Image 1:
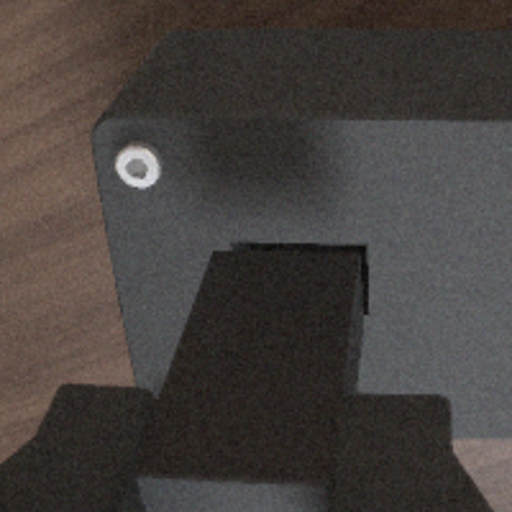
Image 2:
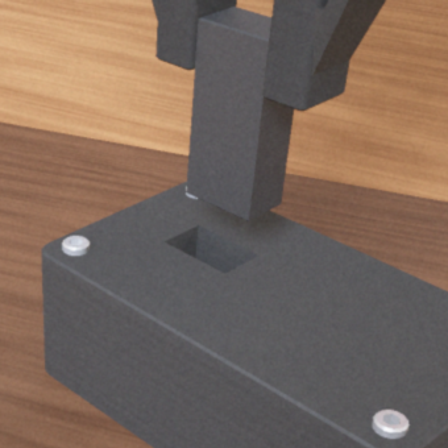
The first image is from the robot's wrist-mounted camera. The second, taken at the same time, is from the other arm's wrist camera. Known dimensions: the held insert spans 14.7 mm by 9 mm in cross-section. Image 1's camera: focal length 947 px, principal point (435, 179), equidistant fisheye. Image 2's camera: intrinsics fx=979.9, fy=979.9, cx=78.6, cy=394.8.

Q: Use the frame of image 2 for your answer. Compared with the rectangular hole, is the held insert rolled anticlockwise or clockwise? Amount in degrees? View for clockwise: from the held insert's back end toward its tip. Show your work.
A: Across its tip, its midline runs from (202, 185) to (265, 213)
Matched to the rectangular hole, that would run from (202, 185) to (264, 214)
So it's rolled about 1° anticlockwise
=> 1 degree anticlockwise
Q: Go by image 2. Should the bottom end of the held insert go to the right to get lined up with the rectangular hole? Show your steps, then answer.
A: Tip at (232, 199), rectangular hole at (211, 248)
Gap along the axis ≈ 8.4 mm
Pushed straight in, it lands at (228, 240)
Its miss has a component of 16.4 px to the right
Scale that way ≈ 5.47 px/mm
Offset = 16.4 / 5.47 = 3.0 mm
=> no
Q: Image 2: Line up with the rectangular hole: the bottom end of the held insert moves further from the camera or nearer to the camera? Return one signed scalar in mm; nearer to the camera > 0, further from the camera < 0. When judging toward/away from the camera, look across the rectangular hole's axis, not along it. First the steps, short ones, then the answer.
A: Image 2: tip at (232, 199), rectangular hole at (211, 248)
Image 1: tip at (289, 287), rectangular hole at (300, 279)
Let g be the gap along the axis, d the offset away from image 2's camera, and s the offset to the right in image 2
s ≈ 3.0 mm
In image 2 it looks 9.0 mm out along the axis: 0.87 g + 0.5 d = 9.0
In image 1 it looks 1.1 mm out along the axis: 0.57 g - 0.5 d - 0.65 s = 1.1
Solving: g = 8.4 mm, d = 3.4 mm
=> 3.4
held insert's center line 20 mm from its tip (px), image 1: (259, 420)
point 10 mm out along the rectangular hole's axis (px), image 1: (289, 333)
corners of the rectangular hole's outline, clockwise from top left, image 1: (230, 241), (367, 244), (369, 315), (238, 311)
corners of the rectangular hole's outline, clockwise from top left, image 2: (164, 241), (198, 225), (259, 255), (225, 273)
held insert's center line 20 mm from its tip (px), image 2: (244, 91)
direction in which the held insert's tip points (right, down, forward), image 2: [0.00, 0.78, 0.63]
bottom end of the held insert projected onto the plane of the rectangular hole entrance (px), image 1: (299, 244)
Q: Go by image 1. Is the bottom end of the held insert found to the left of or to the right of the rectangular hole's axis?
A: left
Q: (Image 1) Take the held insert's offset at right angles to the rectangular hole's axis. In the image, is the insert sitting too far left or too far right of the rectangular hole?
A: Left
